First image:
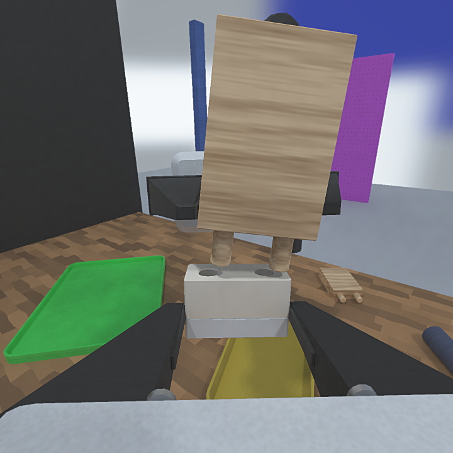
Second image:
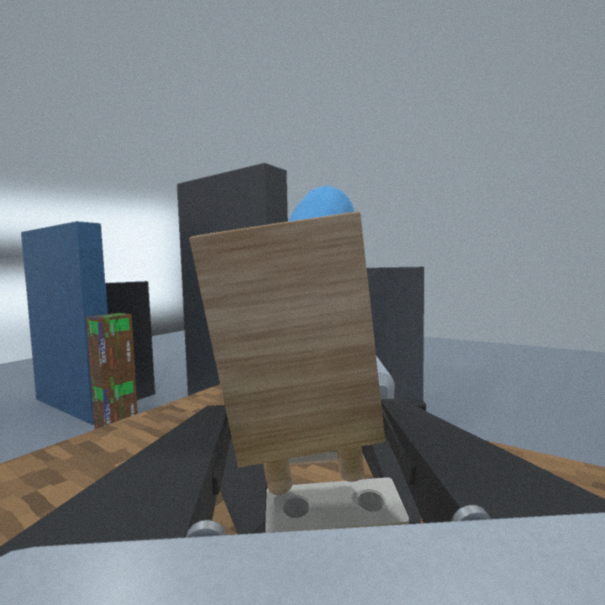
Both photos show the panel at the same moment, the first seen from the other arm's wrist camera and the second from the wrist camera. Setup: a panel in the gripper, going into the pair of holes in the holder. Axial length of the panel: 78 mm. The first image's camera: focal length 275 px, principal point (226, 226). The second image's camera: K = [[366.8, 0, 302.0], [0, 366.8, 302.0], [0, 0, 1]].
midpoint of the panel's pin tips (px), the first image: (249, 266)
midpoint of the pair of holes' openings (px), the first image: (236, 271)
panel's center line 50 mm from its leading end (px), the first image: (269, 128)
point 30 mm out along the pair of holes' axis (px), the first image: (237, 196)
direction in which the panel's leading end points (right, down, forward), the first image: [-0.12, 0.97, 0.23]
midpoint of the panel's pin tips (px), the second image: (316, 480)
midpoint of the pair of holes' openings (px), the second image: (333, 502)
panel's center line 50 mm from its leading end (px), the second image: (291, 325)
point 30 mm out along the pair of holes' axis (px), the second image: (332, 411)
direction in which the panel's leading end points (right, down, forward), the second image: [0.15, 0.96, 0.22]
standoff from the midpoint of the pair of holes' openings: 0.0041 m
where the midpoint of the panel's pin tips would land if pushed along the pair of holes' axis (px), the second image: (317, 492)
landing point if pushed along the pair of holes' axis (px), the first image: (249, 276)

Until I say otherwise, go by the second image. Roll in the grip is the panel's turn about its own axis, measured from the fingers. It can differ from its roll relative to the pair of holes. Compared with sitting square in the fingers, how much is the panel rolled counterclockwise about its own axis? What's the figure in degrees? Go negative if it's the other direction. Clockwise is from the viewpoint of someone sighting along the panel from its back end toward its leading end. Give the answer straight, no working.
0

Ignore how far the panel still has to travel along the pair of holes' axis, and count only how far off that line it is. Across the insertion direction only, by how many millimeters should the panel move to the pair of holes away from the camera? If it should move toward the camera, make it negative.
-4.2 mm

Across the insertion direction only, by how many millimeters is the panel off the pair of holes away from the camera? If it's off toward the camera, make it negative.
+4.2 mm

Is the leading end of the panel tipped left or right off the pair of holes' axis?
right

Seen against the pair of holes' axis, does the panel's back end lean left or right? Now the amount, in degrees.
left, 6°

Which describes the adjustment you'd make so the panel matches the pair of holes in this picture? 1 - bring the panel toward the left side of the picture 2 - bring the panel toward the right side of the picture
2

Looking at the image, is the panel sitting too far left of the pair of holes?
Yes
